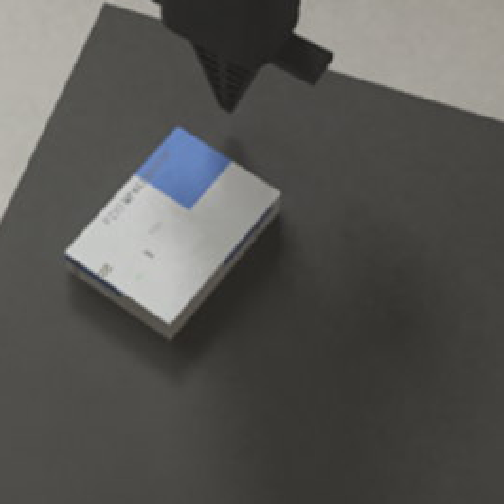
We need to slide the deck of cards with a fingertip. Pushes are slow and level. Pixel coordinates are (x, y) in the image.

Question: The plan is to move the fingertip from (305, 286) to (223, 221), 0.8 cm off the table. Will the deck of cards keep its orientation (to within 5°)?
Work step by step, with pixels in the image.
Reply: In the image, it goes mostly left.
The center of mass is at (174, 231).
The push's line passes above the center of mass.
Pushing left, above the center of mass, turns it counterclockwise.
Answer: No.
